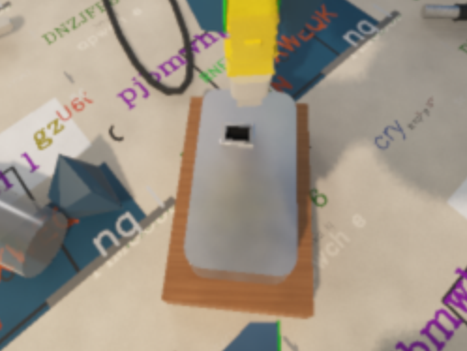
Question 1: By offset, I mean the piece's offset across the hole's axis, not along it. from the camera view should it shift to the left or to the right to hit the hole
to the left
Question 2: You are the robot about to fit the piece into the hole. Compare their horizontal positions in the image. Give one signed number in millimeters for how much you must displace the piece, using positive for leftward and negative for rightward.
+4 mm
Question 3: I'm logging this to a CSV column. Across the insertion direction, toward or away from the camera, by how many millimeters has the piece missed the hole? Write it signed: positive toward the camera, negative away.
-8
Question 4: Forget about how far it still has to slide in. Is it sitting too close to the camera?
No
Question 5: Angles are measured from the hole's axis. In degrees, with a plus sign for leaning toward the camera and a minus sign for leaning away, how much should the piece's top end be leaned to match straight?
-11°
